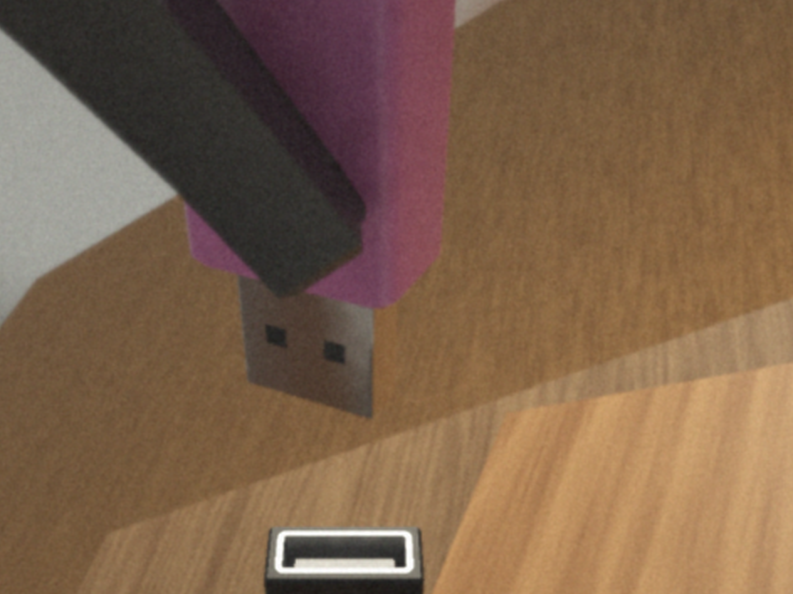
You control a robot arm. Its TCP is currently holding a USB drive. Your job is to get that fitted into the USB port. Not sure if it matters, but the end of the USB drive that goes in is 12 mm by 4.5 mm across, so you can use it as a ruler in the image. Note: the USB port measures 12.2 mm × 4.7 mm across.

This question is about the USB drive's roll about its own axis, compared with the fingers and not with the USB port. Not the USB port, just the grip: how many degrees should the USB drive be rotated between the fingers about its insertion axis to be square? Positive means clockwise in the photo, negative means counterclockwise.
-27°
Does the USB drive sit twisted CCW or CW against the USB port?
It sits twisted 27° CW.
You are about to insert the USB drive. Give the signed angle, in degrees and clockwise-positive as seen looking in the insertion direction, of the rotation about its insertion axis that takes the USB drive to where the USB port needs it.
-27°
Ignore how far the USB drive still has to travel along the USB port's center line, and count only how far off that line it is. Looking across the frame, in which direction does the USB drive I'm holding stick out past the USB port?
To the left.
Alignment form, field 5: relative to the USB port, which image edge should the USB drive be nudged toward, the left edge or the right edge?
Right edge
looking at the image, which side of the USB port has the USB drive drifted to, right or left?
left
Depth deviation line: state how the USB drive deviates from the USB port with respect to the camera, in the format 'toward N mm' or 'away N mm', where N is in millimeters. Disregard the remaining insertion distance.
away 0.9 mm
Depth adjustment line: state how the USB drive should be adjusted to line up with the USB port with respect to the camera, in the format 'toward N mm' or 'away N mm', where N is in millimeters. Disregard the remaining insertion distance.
toward 0.9 mm
